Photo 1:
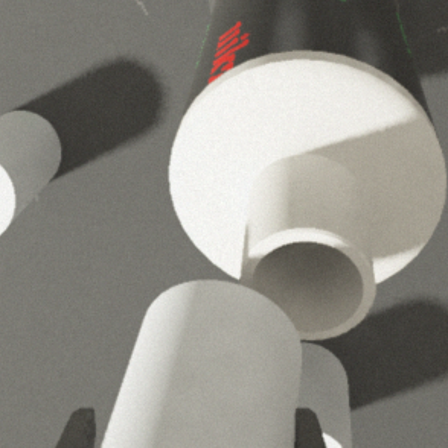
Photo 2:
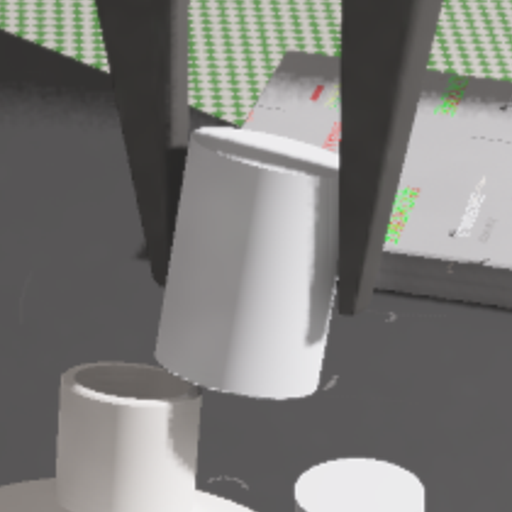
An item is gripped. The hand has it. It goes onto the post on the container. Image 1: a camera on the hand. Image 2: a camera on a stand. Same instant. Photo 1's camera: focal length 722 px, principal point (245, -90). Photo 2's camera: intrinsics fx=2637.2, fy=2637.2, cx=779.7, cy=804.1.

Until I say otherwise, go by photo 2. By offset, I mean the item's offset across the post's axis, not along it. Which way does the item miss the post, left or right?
right
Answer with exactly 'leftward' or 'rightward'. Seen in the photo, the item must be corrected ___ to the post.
leftward
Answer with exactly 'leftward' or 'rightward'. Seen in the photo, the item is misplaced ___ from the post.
rightward
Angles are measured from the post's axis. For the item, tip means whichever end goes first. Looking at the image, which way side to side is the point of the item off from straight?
Left
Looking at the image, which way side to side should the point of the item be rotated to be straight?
Right
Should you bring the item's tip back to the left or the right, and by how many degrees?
The right, 5°
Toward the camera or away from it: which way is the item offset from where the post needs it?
Away
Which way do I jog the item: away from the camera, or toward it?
toward
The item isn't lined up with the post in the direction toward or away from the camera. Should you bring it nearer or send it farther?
Nearer
